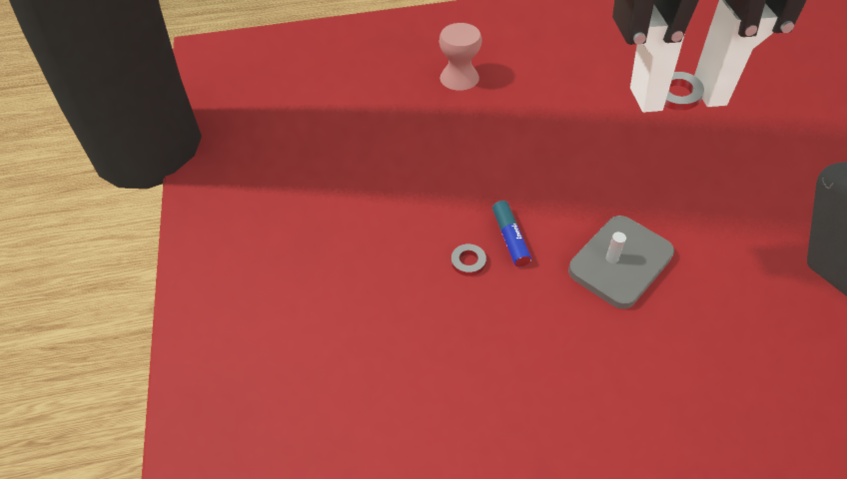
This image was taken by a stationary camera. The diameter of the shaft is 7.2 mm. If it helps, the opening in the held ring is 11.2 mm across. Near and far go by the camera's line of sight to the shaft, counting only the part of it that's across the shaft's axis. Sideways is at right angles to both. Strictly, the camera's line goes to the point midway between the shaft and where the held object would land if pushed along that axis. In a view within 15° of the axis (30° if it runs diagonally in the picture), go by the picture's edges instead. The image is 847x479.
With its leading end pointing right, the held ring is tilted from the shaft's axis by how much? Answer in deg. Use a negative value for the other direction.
2
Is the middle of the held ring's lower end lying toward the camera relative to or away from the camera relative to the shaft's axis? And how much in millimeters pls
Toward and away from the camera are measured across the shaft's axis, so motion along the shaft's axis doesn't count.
15.3 mm away
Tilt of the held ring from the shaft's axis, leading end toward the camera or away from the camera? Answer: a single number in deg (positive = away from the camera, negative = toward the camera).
7
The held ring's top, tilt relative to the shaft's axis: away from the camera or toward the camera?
Toward
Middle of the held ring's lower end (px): [678, 94]
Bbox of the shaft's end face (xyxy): [612, 232, 626, 242]
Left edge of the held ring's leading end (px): [655, 89]
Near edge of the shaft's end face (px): [617, 241]
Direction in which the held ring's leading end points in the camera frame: [0.09, 0.54, 0.84]
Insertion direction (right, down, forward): [0.02, 0.62, 0.78]
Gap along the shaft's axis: 89.2 mm
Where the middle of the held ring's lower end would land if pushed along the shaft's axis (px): [633, 219]
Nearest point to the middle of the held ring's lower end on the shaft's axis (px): [662, 112]
